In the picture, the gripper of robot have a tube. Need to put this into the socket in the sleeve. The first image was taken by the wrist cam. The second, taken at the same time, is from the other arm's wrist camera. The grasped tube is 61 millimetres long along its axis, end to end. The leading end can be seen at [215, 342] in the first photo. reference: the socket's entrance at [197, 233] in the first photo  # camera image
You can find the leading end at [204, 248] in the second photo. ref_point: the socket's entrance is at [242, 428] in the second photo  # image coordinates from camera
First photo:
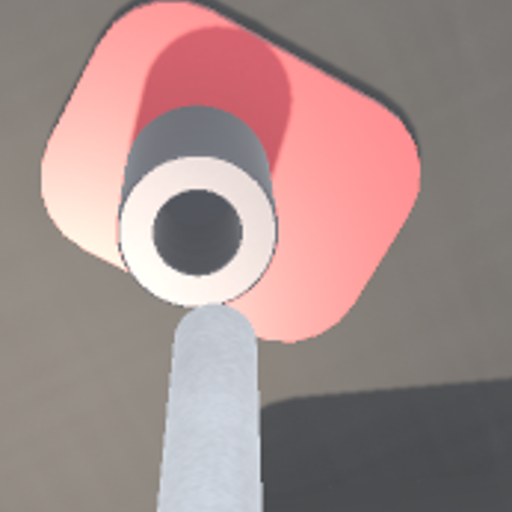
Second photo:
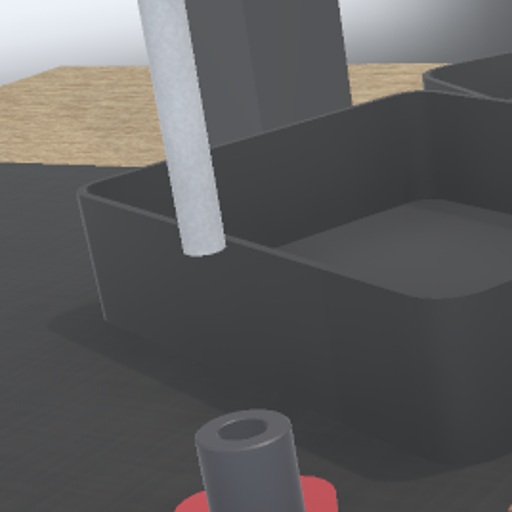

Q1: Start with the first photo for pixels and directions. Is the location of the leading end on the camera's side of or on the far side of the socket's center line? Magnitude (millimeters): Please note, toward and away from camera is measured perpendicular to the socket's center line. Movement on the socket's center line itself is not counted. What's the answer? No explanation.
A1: 0.1 mm to the camera's side

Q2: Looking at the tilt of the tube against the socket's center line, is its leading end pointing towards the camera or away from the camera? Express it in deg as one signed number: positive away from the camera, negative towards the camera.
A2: +0.1

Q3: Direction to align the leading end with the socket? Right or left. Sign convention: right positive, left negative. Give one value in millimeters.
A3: -1.6

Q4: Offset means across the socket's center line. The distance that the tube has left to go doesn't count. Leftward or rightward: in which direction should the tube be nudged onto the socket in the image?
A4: Leftward

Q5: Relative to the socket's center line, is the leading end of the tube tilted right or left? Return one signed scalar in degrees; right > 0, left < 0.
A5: +1.4

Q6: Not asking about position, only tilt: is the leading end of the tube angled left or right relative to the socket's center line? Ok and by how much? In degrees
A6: 1.4° right
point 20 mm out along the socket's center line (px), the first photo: [197, 291]
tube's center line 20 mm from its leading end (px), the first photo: [212, 429]
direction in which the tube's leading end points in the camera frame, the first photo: [0.03, -0.42, 0.91]
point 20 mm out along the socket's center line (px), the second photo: [224, 329]
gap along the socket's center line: 35.1 mm
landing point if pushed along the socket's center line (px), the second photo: [237, 426]
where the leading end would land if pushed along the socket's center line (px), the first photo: [211, 231]
